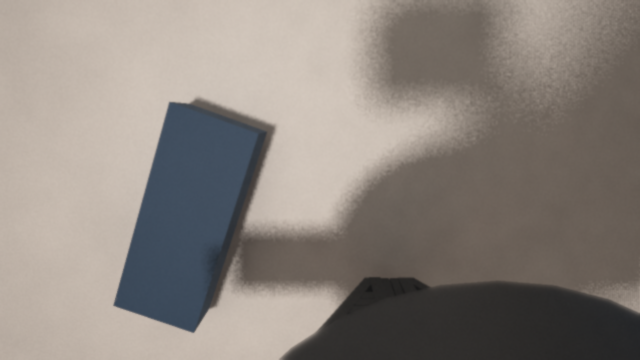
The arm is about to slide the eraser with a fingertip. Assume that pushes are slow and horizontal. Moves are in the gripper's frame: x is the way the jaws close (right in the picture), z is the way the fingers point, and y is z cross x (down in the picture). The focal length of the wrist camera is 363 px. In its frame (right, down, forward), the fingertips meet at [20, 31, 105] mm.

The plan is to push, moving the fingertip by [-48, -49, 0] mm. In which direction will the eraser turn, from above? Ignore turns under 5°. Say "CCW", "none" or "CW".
CCW
